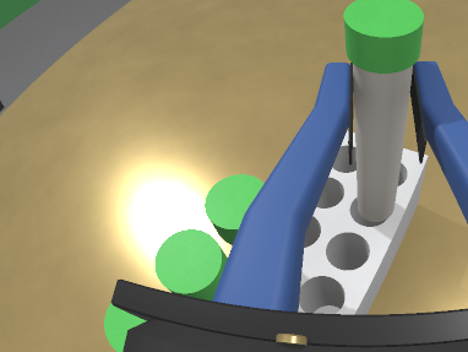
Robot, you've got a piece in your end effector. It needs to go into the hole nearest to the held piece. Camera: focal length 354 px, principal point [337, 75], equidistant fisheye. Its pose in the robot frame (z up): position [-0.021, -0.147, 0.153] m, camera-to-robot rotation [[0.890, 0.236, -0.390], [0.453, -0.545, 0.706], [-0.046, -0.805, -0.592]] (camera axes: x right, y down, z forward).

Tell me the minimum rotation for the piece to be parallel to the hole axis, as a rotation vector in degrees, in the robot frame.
[-5, -2, 0]
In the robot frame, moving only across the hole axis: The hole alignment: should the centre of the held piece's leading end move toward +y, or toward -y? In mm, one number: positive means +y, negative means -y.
-1.4
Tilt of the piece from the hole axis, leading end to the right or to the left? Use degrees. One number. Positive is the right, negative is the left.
0
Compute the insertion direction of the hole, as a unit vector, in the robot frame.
[0.00, 0.00, -1.00]
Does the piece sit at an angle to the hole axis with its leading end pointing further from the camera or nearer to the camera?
further
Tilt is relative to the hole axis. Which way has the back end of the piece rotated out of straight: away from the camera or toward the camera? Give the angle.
Toward the camera, 5°
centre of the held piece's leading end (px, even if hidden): [375, 206]
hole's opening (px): [370, 209]
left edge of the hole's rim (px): [350, 208]
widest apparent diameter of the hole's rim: 41 px
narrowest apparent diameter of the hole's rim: 33 px
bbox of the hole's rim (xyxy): [349, 193, 390, 226]
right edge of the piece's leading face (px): [392, 207]
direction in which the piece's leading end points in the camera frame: [0.06, 0.75, 0.66]
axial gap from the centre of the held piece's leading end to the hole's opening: 2.2 mm
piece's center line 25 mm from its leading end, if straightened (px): [378, 176]
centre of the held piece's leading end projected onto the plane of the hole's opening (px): [375, 209]
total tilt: 5°
